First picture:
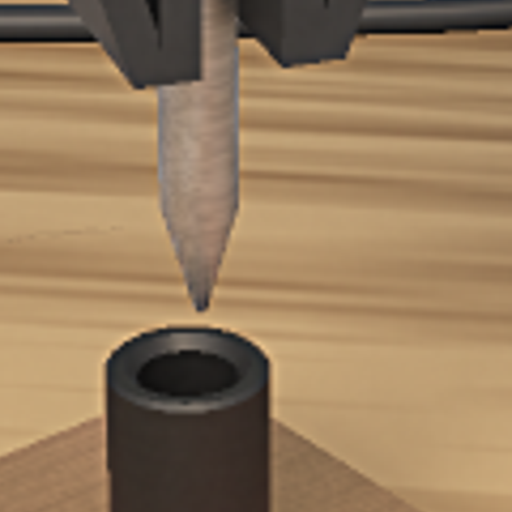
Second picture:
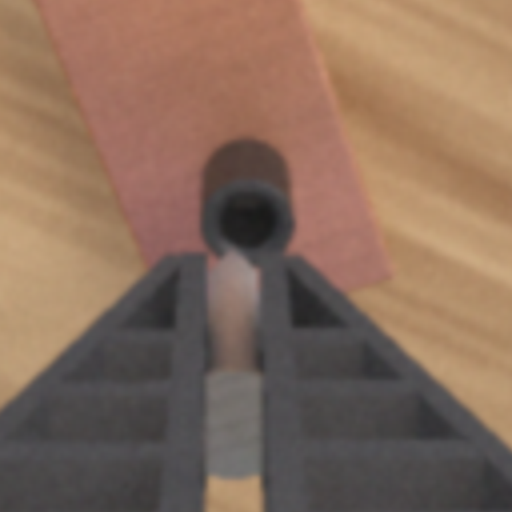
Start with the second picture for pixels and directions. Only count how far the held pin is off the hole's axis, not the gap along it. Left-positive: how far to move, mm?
-2 mm
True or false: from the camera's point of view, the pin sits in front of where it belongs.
False
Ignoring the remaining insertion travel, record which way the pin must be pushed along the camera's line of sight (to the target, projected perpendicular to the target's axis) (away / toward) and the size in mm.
Toward, 2 mm
